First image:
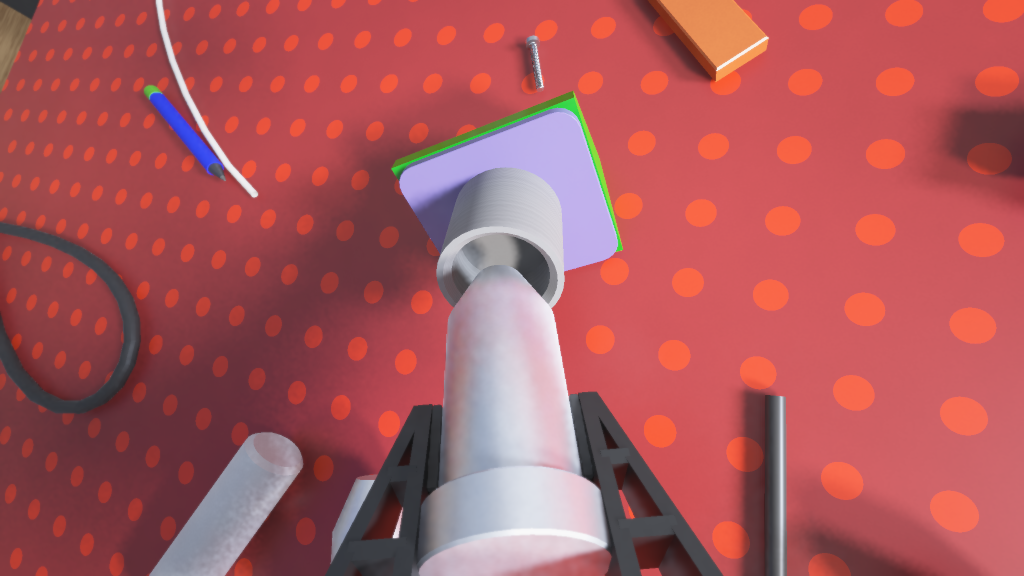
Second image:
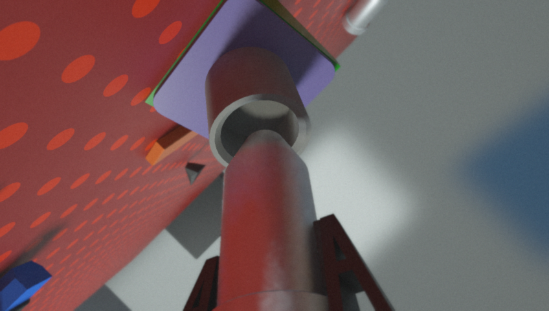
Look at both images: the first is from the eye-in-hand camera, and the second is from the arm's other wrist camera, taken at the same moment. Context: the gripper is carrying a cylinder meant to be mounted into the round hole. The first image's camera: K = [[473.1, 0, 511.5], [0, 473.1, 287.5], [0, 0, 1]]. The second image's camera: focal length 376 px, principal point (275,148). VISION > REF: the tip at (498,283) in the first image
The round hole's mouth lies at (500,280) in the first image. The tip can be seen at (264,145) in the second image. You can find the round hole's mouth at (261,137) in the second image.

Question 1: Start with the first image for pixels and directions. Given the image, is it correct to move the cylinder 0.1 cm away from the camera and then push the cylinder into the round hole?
Not yet. Swing the cylinder's rear end 7 degrees left, pivoting on its tip. Then make that move, and guide it straight in.
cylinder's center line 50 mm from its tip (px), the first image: (509,468)
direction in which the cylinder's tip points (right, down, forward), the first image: [-0.06, -0.67, 0.74]
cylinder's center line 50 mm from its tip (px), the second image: (273,292)
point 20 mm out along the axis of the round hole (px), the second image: (272,180)
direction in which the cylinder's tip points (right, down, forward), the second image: [-0.06, -0.67, 0.74]
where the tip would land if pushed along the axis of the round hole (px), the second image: (263,139)
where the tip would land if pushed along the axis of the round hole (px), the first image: (499,277)

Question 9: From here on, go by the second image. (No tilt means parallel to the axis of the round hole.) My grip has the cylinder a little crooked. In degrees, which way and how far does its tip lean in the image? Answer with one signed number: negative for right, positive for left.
-7°

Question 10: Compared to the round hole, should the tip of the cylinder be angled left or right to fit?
Left.
